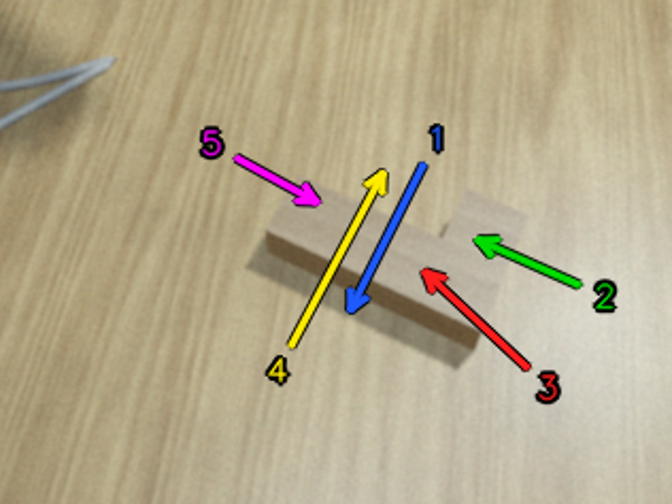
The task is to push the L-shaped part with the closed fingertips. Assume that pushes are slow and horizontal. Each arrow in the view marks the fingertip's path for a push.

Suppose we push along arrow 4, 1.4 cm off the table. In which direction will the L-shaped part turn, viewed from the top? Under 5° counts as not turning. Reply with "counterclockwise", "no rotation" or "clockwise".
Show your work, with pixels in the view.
The push goes from [291, 345] to [382, 173].
In the view, it goes mostly up.
The center of mass is at [405, 255]. Projected to the push's height, it's at [406, 250].
The push's line passes left of the center of mass.
Pushing up, left of the center of mass, turns it clockwise.
Answer: clockwise
